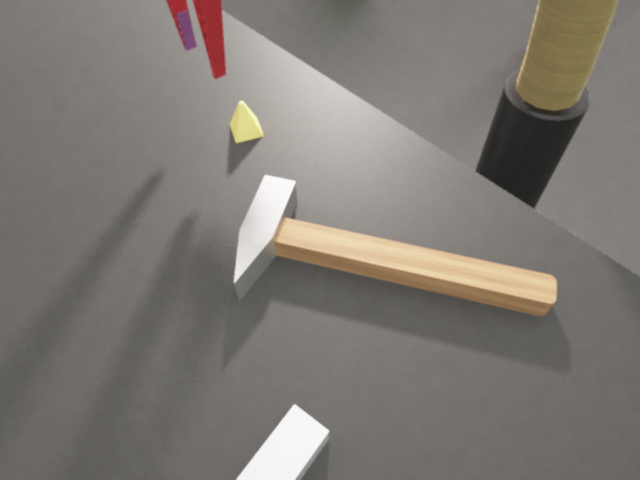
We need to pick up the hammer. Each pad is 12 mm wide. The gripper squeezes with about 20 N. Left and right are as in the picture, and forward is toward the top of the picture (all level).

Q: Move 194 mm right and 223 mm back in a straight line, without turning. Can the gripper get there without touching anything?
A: Yes.
